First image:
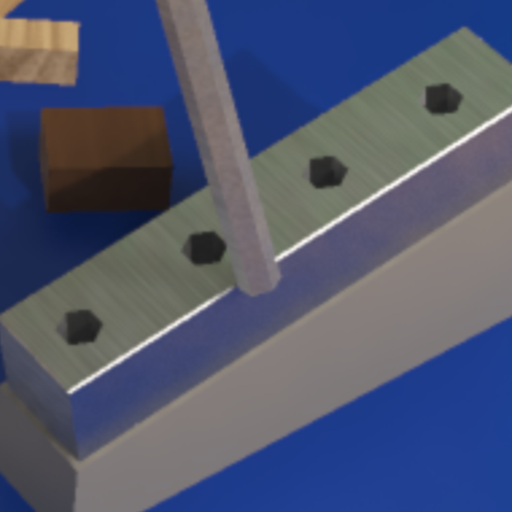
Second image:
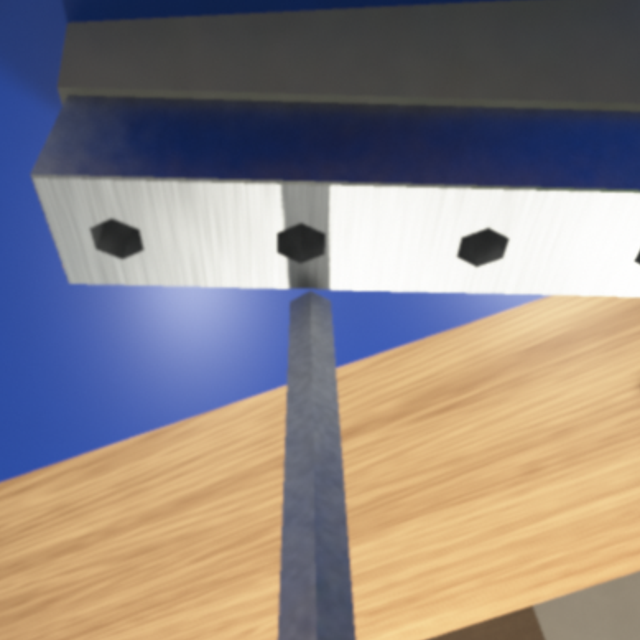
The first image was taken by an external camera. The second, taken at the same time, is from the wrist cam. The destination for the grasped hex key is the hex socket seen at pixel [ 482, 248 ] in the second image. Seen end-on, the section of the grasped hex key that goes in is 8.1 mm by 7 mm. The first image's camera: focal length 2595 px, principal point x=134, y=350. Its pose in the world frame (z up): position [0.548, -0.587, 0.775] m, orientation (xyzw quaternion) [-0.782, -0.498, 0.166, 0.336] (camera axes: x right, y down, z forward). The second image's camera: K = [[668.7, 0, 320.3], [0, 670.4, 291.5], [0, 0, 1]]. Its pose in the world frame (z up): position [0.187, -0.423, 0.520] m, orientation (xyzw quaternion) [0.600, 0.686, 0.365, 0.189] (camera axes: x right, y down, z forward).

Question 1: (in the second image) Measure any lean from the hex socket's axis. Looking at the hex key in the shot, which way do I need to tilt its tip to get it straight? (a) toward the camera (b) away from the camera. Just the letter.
a
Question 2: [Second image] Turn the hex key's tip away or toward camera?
toward
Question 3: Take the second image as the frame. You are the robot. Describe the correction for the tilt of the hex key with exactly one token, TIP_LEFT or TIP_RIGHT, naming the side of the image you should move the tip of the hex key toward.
TIP_RIGHT
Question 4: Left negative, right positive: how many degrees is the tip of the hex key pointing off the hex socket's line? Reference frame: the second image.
-4°
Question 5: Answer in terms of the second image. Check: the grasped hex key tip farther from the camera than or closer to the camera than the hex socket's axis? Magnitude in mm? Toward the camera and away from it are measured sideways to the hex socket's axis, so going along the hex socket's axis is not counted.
farther, 9.2 mm
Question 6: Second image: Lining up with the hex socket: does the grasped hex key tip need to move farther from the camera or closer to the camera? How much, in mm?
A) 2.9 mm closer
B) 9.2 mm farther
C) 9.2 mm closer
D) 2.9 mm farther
C
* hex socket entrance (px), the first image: x=325, y=172
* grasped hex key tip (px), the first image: x=260, y=284
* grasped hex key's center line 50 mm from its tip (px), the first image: x=195, y=52
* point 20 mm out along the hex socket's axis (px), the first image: x=323, y=99
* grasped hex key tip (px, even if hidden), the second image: x=310, y=309
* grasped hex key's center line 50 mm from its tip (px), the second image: x=314, y=543
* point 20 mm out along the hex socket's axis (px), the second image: x=506, y=348
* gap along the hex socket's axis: 1.3 mm
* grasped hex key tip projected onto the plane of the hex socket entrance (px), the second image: x=310, y=304
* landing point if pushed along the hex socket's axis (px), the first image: x=260, y=289
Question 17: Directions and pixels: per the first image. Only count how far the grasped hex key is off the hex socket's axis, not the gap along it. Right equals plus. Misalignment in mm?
-12.6 mm
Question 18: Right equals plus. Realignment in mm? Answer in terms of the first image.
12.6 mm
